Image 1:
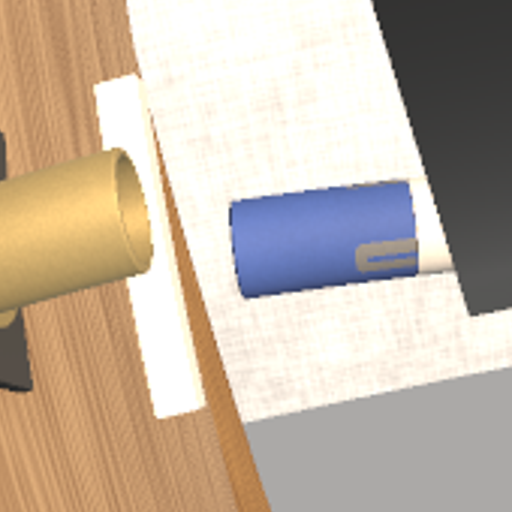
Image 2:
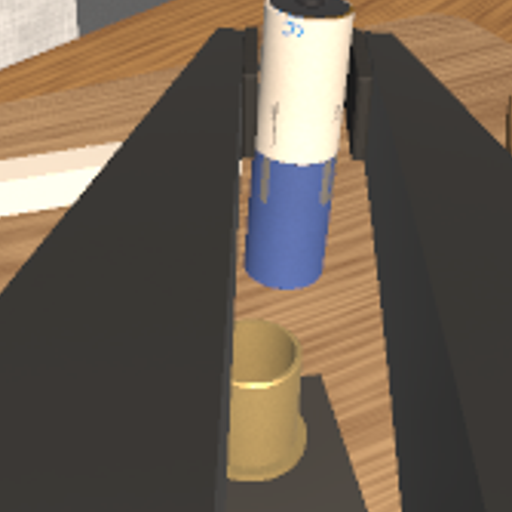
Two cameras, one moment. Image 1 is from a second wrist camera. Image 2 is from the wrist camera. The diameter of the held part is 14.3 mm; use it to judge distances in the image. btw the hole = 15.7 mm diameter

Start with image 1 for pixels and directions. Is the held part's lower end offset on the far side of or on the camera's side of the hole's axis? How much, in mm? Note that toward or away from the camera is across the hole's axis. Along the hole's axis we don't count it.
far side, 6 mm
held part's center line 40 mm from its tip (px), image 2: (304, 61)
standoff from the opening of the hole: 12 mm
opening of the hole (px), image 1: (134, 209)
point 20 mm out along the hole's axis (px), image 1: (276, 174)
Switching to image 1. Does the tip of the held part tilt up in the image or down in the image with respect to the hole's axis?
up
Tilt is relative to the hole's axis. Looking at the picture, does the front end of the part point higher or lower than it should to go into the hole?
higher
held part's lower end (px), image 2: (282, 267)
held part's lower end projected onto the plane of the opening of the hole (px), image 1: (156, 269)
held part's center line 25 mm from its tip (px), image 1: (410, 227)
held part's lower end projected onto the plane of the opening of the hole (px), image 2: (280, 316)
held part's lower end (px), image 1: (236, 250)
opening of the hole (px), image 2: (252, 350)
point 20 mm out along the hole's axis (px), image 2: (255, 264)
